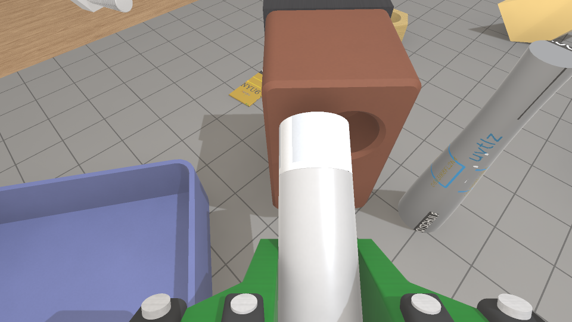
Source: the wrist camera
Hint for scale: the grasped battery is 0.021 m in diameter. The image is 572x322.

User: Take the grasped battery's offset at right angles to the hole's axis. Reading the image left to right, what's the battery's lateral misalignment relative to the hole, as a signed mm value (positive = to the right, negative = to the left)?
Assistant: -10.1 mm
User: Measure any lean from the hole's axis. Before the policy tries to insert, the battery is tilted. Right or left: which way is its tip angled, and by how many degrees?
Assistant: Right, 5 degrees
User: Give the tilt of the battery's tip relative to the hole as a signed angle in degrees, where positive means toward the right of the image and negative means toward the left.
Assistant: +5°
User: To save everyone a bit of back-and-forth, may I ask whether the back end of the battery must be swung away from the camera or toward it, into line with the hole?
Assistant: Toward
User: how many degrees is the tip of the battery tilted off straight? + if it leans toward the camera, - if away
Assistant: +19°
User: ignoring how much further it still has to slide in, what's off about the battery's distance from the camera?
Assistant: it's too close
